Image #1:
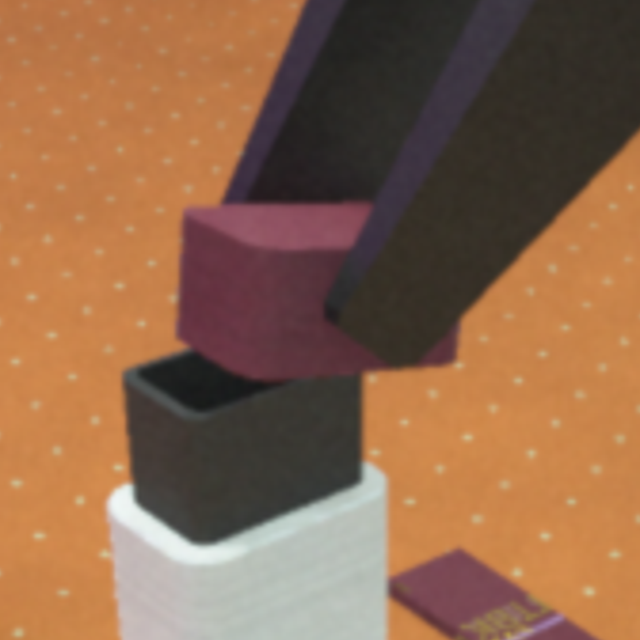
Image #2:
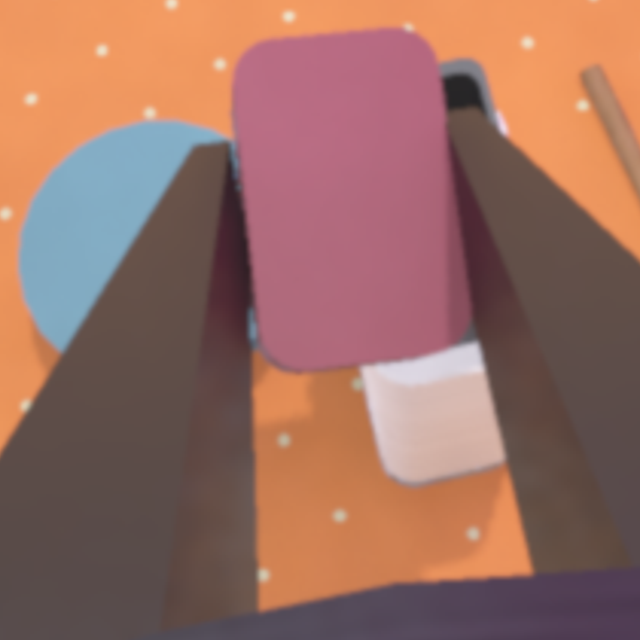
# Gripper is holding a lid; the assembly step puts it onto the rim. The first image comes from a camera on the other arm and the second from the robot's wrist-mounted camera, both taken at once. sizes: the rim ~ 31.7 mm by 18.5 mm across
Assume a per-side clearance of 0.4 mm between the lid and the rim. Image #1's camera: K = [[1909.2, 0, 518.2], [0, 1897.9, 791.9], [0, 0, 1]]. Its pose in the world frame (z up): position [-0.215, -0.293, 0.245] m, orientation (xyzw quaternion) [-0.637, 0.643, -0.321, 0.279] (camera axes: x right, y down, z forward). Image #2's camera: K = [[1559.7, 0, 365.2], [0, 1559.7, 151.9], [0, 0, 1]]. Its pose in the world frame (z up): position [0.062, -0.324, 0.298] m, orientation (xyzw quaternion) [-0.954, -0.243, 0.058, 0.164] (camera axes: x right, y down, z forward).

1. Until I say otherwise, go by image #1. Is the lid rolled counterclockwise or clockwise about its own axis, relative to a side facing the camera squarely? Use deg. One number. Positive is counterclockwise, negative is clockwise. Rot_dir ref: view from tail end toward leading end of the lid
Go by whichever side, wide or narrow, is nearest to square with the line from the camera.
35

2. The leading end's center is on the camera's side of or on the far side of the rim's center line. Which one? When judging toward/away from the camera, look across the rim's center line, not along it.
Camera's side

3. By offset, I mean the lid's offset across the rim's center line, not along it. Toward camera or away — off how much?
8.5 mm toward the camera.

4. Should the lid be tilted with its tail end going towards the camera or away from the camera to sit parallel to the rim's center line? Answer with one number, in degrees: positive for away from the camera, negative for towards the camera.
-11

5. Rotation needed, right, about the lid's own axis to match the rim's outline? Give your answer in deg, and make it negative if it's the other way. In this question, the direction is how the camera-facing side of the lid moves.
5

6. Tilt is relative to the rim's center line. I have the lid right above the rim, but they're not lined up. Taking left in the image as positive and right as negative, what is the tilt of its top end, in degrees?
-6°

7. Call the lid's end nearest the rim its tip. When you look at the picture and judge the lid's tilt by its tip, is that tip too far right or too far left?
The tip is too far left.

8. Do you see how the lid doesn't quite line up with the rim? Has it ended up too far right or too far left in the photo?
It's ended up too far right.

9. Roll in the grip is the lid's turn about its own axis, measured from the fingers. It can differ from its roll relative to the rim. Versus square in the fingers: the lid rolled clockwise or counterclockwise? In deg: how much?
Clockwise, 1 deg
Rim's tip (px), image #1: (244, 364)
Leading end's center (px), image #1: (318, 349)
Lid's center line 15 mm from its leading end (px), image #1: (328, 240)
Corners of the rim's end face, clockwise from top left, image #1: (113, 372), (291, 312), (371, 357), (191, 423)
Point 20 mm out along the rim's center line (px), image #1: (238, 231)
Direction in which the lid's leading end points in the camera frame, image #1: [-0.14, 0.87, 0.47]
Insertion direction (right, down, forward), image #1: [-0.05, 0.77, 0.64]
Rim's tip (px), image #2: (438, 184)
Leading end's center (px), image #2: (338, 215)
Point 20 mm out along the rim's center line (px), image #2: (441, 126)
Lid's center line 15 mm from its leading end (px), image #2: (349, 197)
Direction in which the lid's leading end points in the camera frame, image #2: [-0.10, 0.17, 0.98]
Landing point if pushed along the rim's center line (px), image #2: (341, 231)
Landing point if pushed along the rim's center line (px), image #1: (318, 392)
